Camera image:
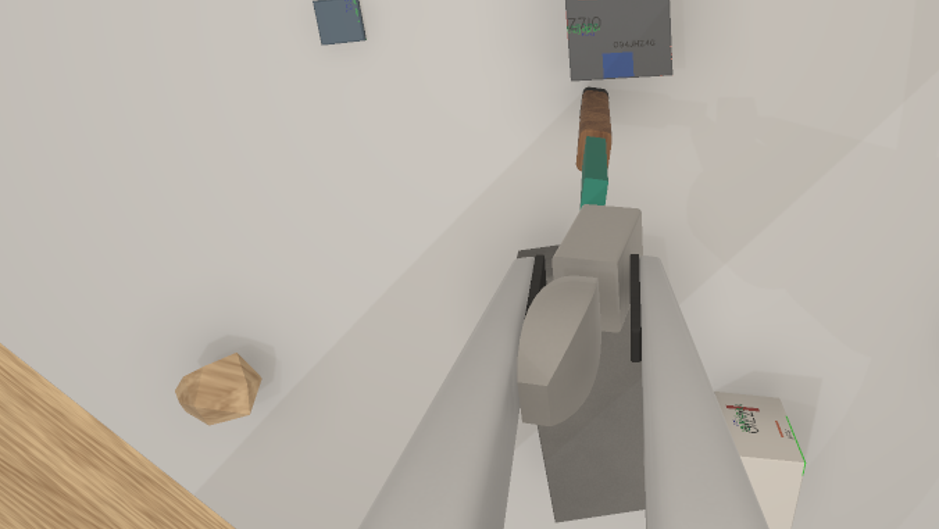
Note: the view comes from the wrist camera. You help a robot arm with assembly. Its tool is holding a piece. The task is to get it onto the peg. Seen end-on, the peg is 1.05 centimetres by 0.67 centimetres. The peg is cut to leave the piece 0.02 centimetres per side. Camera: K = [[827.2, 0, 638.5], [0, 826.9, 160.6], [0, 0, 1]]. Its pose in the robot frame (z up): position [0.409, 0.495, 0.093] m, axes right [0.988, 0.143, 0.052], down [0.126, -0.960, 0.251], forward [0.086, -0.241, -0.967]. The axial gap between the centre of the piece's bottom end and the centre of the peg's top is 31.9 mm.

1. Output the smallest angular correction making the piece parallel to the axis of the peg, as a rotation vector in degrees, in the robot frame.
[-14, 14, 0]
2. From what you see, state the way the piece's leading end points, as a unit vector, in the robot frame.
[0.24, 0.23, -0.94]
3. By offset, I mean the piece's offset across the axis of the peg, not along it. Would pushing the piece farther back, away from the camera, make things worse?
Yes
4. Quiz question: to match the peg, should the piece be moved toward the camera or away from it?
Toward it
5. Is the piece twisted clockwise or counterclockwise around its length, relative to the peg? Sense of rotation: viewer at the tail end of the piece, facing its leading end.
counterclockwise
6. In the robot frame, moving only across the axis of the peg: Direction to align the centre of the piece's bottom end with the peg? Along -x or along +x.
-x
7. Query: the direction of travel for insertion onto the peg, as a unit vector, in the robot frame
[0.00, 0.00, -1.00]
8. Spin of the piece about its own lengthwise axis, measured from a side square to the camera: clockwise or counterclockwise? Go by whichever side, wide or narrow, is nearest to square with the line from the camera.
counterclockwise
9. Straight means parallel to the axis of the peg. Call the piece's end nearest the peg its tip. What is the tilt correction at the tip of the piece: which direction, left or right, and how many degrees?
Left, 16°
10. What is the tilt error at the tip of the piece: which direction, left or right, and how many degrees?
Right, 16°
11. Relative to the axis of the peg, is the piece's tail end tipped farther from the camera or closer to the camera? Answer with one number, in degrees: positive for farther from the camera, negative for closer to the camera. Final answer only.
+12
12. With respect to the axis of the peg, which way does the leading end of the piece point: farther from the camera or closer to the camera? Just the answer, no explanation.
closer
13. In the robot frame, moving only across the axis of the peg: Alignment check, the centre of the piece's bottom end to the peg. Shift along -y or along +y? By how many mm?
0 mm
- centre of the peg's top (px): [594, 197]
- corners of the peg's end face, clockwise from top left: [584, 177], [608, 180], [603, 216], [579, 213]
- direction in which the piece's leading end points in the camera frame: [0.22, -0.43, 0.88]
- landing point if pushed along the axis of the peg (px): [610, 199]
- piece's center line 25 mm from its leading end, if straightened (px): [616, 279]
